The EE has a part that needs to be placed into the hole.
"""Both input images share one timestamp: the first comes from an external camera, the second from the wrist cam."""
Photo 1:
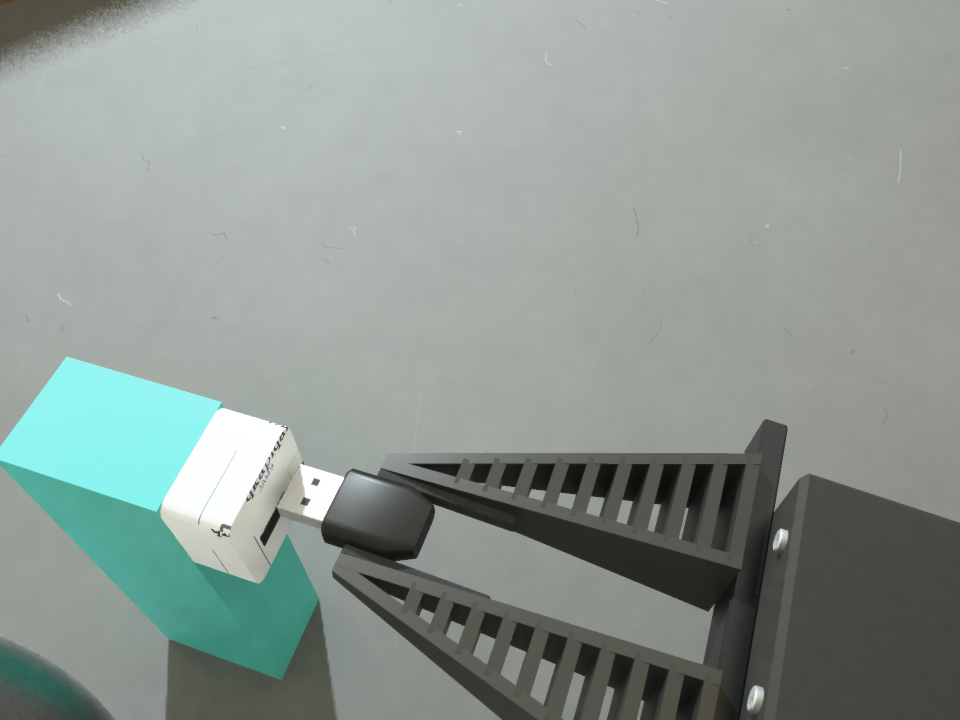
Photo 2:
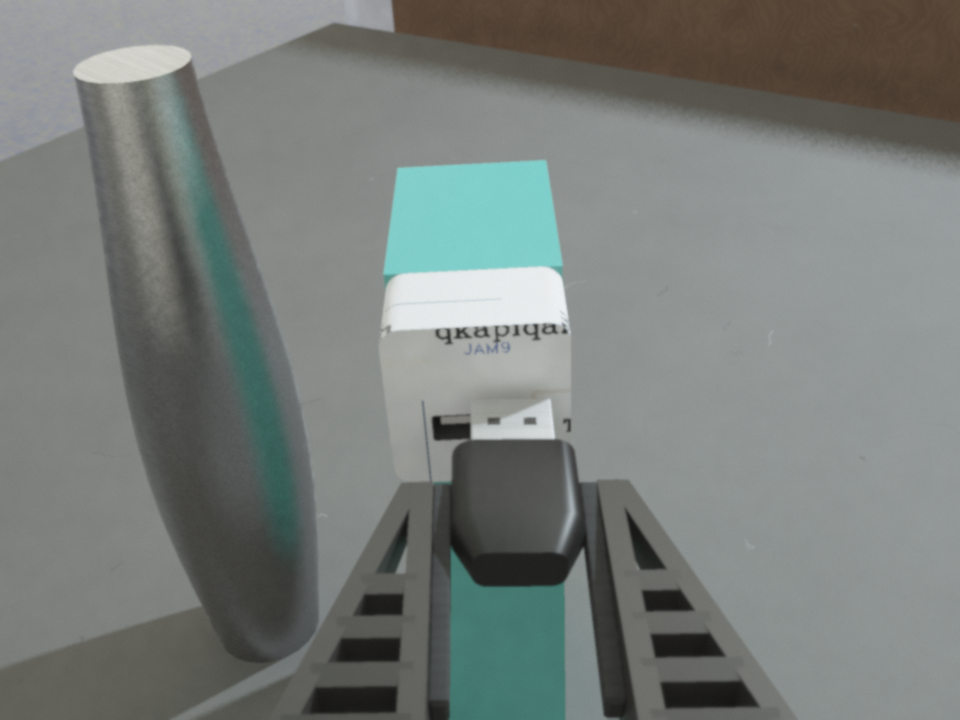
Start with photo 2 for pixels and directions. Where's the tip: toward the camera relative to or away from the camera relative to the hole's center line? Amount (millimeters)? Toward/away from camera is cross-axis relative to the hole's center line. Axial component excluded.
Toward, 5 mm

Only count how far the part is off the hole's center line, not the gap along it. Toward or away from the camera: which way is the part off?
Toward the camera

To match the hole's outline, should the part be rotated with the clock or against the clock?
against

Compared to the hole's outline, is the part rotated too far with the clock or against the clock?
with

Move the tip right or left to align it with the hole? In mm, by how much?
Left, 6 mm

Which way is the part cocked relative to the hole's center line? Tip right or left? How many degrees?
0.0°

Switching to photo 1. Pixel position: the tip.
(289, 489)

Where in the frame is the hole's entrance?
(274, 518)

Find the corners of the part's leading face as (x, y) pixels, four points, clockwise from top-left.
(299, 463), (303, 473), (279, 516), (275, 506)

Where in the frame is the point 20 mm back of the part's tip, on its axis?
(370, 514)

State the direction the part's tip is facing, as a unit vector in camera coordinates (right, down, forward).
[-0.94, -0.25, 0.22]

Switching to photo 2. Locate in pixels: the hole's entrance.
(472, 426)

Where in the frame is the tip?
(510, 410)

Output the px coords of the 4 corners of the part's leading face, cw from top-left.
(470, 398), (550, 397), (549, 421), (471, 422)

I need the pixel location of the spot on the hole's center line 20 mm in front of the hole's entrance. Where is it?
(472, 514)

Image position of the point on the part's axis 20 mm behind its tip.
(515, 498)

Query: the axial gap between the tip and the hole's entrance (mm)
2 mm

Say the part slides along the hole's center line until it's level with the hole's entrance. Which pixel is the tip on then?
(509, 402)

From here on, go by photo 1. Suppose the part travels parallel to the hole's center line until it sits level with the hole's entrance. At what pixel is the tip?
(282, 487)
